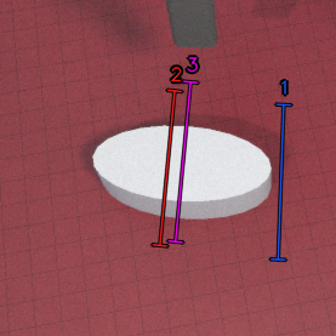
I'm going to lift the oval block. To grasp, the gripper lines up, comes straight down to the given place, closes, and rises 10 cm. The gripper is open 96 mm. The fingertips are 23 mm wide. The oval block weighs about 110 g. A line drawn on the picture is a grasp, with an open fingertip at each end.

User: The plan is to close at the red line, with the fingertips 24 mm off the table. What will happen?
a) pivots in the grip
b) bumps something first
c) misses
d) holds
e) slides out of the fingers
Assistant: d
